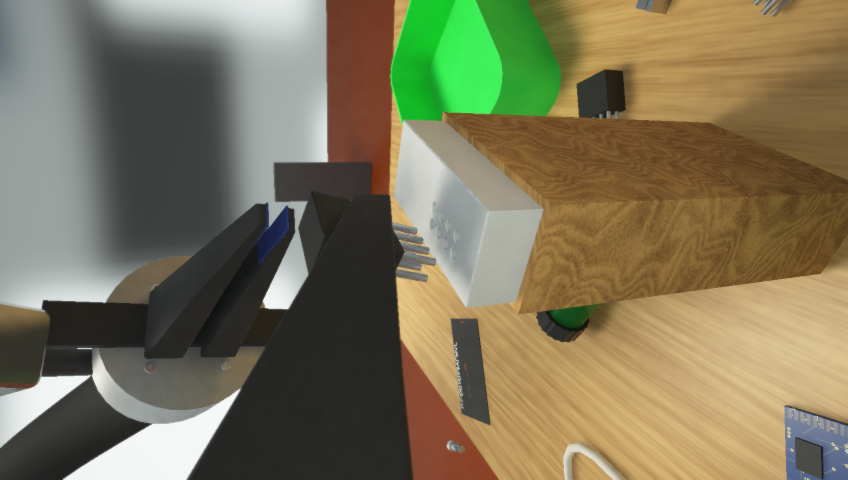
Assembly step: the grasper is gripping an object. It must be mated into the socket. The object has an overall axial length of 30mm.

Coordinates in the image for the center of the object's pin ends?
[420, 253]

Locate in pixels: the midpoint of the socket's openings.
[443, 229]

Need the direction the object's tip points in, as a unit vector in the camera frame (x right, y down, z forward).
[0.86, 0.20, 0.47]

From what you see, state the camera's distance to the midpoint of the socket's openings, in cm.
12.6 cm

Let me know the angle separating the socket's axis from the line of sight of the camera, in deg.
66

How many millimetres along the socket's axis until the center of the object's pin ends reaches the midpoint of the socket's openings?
4.7 mm

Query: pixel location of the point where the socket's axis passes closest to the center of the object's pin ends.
[426, 230]

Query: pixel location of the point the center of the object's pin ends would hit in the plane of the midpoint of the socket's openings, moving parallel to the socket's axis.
[437, 252]

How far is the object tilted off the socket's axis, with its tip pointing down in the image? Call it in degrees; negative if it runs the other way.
14

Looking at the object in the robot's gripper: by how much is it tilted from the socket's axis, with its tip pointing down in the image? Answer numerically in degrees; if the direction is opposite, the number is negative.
14

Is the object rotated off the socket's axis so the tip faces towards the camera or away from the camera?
away

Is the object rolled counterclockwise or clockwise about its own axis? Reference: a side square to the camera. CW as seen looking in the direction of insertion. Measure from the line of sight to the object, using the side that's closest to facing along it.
clockwise

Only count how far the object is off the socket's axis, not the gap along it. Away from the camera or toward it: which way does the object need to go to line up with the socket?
toward

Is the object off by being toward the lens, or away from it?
Away from the lens, 5.0 mm.

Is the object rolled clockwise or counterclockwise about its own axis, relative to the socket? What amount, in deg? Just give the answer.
0°
